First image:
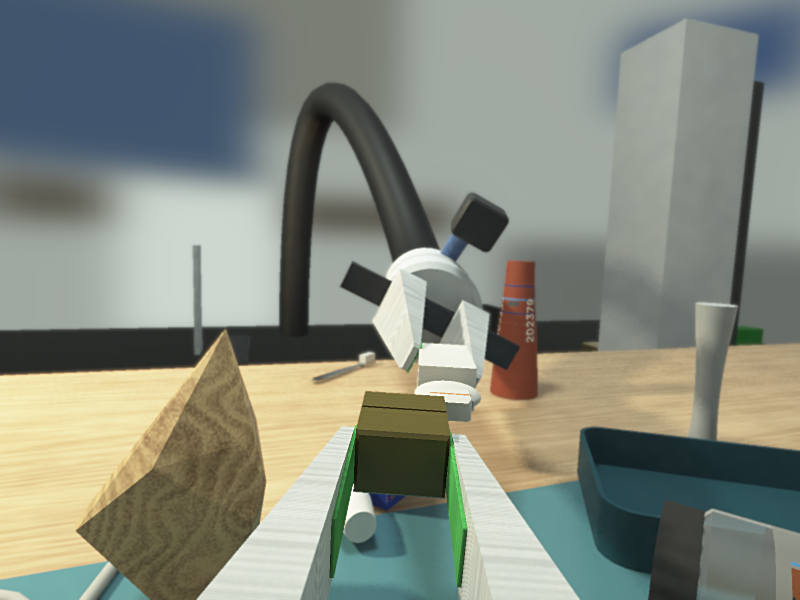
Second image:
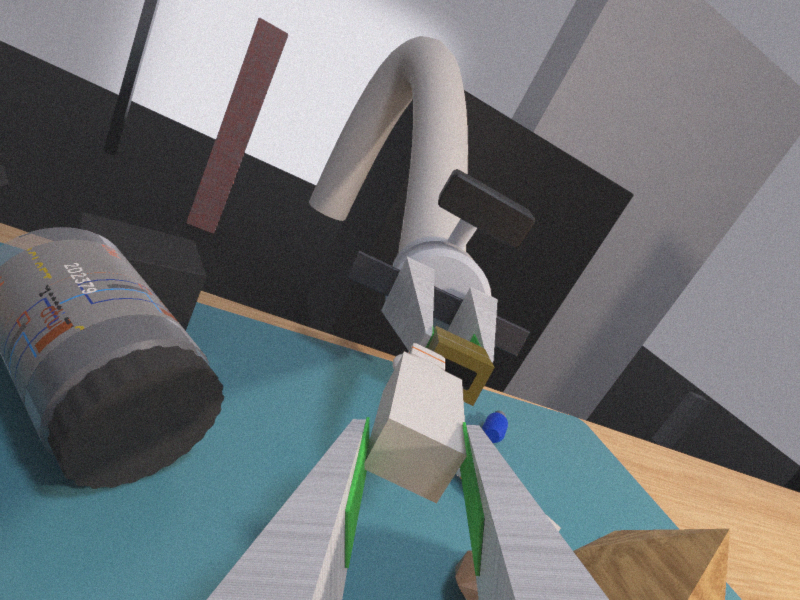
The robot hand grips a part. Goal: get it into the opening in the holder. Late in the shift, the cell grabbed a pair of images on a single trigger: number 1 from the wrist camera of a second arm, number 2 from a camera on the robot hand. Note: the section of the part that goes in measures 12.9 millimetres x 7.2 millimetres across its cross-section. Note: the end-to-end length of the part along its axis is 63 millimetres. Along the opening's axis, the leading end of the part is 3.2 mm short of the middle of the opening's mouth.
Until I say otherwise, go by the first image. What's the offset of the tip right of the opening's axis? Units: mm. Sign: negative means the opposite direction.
14.5
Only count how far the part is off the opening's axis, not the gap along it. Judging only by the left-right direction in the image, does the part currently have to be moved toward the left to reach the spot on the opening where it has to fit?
Yes
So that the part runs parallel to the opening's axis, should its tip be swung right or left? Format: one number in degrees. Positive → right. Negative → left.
1
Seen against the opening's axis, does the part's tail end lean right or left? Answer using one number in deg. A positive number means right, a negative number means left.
1
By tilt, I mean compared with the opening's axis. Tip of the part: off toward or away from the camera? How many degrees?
Toward, 6°
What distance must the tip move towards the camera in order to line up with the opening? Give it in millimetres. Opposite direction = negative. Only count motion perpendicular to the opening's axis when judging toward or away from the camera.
-0.4
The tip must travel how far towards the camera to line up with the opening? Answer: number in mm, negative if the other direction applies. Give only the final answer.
-0.4
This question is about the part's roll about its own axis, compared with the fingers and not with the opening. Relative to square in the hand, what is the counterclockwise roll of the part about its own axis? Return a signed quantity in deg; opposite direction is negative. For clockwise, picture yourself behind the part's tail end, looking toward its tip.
-24
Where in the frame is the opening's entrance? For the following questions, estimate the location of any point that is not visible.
[402, 420]
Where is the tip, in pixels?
[450, 411]
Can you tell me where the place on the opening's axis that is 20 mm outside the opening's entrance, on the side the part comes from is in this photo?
[404, 393]
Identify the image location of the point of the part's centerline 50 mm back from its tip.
[443, 369]
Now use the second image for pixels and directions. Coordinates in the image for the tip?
[425, 355]
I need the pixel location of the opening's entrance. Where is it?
[456, 374]
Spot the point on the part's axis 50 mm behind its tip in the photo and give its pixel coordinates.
[416, 431]
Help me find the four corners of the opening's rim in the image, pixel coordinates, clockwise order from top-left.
[444, 357], [477, 372], [468, 391], [434, 376]
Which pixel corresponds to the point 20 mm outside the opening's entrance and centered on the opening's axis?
[461, 396]
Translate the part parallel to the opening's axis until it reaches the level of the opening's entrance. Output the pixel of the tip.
[424, 353]
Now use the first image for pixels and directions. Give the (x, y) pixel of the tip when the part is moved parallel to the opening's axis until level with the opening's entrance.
[451, 416]
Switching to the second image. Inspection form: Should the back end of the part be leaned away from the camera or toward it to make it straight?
The back end should be leaned 4° toward the camera.
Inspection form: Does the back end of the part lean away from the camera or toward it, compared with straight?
The back end leans 4° away from the camera.
